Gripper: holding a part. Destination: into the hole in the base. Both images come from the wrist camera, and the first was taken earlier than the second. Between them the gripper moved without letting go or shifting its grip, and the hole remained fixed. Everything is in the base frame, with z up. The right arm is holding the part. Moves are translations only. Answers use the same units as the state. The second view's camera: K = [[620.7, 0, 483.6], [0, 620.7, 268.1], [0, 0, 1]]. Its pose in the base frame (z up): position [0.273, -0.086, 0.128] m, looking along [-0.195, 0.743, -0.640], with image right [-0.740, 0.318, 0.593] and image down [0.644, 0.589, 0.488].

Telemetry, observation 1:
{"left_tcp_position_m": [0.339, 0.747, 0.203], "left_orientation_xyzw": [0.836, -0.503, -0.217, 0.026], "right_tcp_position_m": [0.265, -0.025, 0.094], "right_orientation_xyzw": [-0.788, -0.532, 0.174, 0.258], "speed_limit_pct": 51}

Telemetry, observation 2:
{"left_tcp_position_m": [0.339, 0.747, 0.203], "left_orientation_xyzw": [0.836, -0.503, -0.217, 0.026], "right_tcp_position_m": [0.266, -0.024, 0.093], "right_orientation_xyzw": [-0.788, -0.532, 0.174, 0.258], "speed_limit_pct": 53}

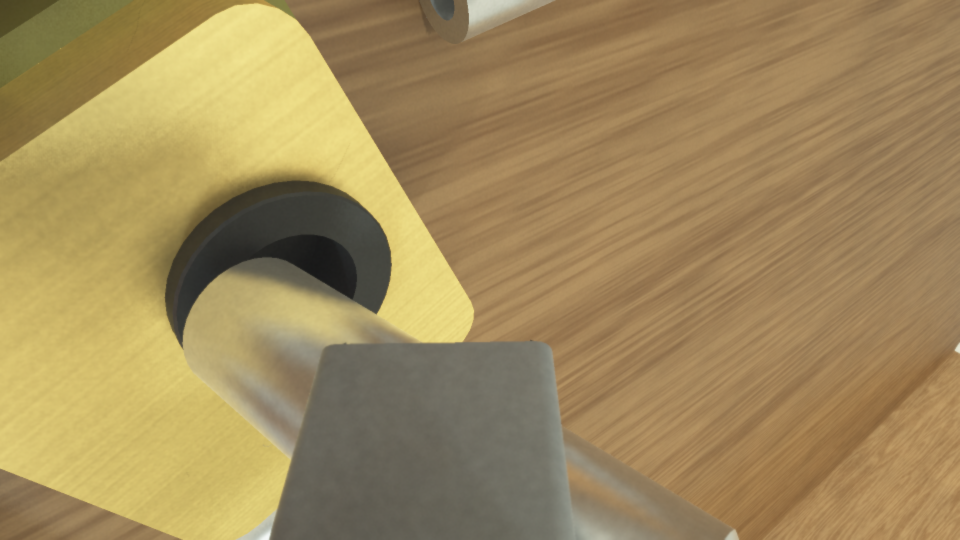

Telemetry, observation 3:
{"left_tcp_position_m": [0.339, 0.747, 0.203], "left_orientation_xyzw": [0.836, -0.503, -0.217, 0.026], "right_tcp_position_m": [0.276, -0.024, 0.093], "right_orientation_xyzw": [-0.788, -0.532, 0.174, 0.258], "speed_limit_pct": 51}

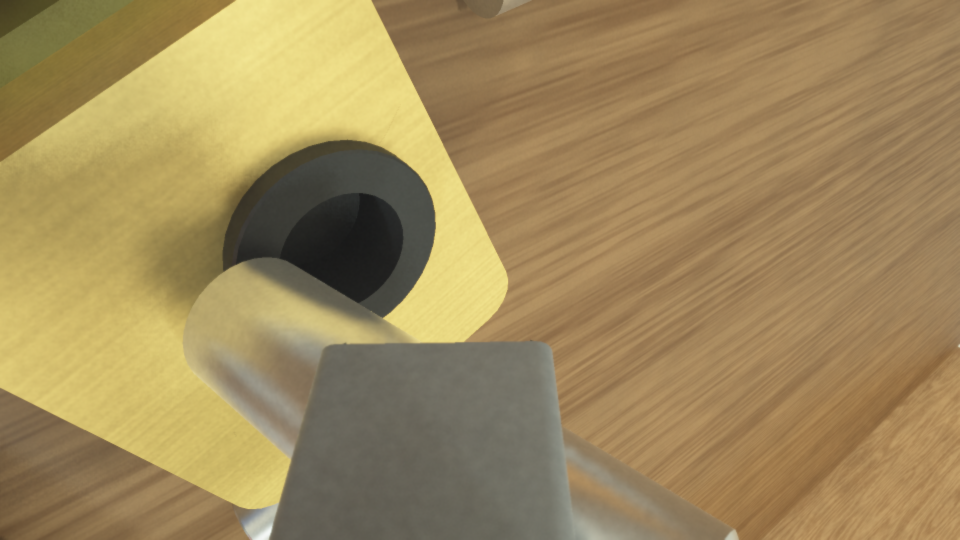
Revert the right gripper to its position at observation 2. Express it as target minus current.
[-0.010, 0.000, 0.000]
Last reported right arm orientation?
[-0.788, -0.532, 0.174, 0.258]
